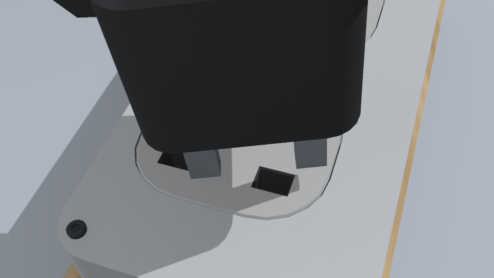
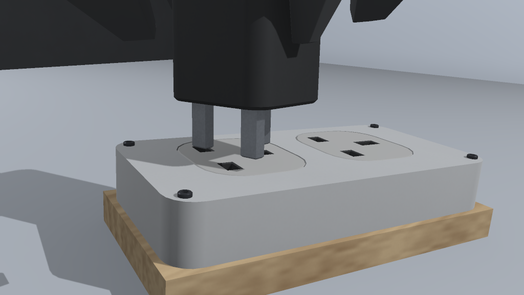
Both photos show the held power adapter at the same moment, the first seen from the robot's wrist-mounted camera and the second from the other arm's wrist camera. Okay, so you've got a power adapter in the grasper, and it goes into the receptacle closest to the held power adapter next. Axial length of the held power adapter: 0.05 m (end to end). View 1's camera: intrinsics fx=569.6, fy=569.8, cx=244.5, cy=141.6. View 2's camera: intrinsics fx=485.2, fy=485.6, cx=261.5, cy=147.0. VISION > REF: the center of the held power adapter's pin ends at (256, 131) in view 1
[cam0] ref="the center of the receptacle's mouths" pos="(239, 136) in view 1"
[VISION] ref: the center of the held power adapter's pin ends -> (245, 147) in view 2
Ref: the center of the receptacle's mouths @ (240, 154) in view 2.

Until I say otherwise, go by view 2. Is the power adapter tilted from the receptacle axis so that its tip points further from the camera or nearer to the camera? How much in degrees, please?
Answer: Nearer, 3°

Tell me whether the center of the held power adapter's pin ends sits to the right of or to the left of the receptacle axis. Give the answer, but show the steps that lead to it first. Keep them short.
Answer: Tip at (245, 147), receptacle at (240, 154)
Gap along the axis ≈ 3.7 mm
Pushed straight in, it lands at (244, 158)
Its miss has a component of 4.5 px to the right
Scale that way ≈ 2.85 px/mm
Offset = 4.5 / 2.85 = 1.6 mm
Final answer: Right

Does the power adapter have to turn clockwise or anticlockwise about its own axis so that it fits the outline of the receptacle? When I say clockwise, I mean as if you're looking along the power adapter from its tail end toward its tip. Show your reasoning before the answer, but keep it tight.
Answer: Across its tip, its midline runs from (215, 141) to (278, 154)
Matched to the receptacle, that would run from (227, 140) to (266, 156)
So it's rolled about 21° anticlockwise
Final answer: Clockwise

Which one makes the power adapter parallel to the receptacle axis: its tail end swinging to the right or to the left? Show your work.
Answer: Tip at (245, 147)
30 mm back along its center line: (246, 59)
If it were straight, that would be at (250, 59)
The difference has a component of 3.7 px to the left
At about 3.03 px/mm, that's 3.7 / 3.03 = 1.2 mm
Its tail end leans asin(1.2 / 30) = 2° that way, so its tip points to the right
Final answer: Right

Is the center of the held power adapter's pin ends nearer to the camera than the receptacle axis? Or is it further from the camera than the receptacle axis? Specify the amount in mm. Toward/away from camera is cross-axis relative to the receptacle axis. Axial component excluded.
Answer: Nearer, 4.0 mm

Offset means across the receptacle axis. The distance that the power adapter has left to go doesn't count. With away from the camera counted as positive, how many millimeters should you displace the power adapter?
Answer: 4.0 mm
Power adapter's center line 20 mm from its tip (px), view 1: (246, 65)
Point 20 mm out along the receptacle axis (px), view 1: (233, 73)
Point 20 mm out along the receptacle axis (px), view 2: (243, 98)
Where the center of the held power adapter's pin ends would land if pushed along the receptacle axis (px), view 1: (256, 142)

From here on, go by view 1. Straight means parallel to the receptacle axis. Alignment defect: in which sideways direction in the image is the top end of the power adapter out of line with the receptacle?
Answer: Left

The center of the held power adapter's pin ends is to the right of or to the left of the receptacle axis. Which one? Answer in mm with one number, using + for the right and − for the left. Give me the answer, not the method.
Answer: 3.8
